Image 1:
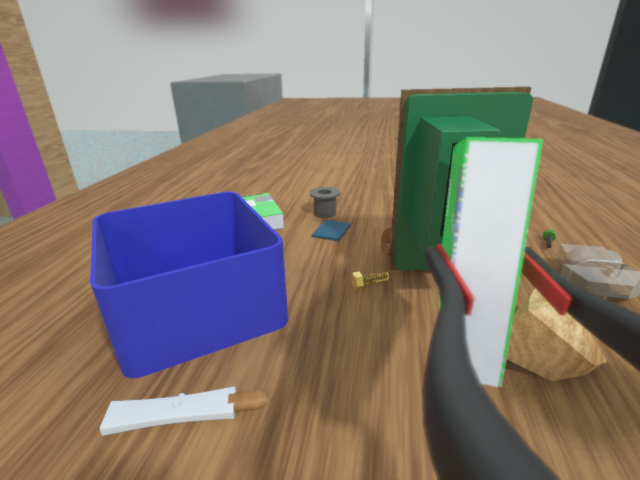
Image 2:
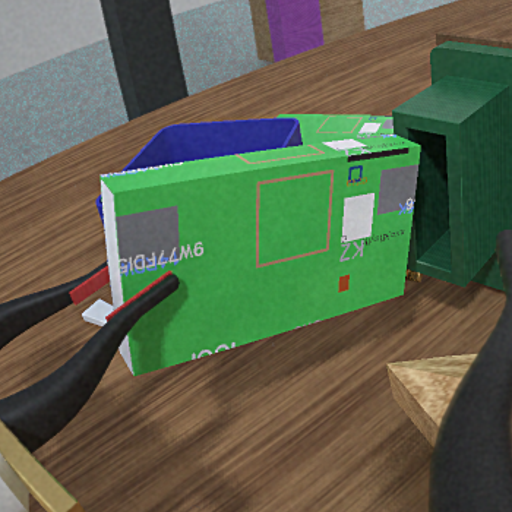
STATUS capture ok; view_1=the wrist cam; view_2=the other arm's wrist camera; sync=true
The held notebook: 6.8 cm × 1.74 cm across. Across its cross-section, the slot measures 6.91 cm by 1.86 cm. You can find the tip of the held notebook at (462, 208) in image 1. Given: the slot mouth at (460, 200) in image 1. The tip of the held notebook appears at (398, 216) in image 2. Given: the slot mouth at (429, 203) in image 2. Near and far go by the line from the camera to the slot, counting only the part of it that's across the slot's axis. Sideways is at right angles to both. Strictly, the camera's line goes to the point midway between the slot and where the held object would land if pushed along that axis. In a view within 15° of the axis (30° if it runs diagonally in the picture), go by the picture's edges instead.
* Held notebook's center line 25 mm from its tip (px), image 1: (465, 215)
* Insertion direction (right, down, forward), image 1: [0.00, -0.45, 0.89]
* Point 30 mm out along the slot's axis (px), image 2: (392, 237)
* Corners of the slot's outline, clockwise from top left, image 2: (406, 128), (444, 136), (450, 271), (416, 261)
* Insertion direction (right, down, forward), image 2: [0.53, -0.48, 0.69]
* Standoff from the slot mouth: 17.5 mm
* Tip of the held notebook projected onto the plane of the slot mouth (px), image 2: (420, 197)
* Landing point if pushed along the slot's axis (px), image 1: (452, 197)
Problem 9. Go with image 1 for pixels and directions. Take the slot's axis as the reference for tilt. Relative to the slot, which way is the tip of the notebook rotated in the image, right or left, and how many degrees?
Right, 17.5 degrees
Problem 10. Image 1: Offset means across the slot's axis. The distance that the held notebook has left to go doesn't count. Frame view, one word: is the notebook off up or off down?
up
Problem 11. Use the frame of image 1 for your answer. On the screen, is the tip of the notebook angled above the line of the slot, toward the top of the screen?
No
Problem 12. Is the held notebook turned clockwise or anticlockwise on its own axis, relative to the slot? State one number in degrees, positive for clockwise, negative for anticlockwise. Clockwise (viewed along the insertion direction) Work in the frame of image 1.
1.3
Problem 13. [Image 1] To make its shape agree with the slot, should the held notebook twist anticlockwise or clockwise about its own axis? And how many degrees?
1.3° anticlockwise
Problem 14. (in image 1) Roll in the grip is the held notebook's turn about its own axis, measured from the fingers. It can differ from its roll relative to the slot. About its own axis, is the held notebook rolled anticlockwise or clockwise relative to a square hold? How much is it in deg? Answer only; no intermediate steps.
2.2° clockwise
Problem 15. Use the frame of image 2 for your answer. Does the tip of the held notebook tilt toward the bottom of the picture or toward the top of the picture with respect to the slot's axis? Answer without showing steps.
Down
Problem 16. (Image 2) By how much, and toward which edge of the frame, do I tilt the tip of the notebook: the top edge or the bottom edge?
22.2° toward the top edge
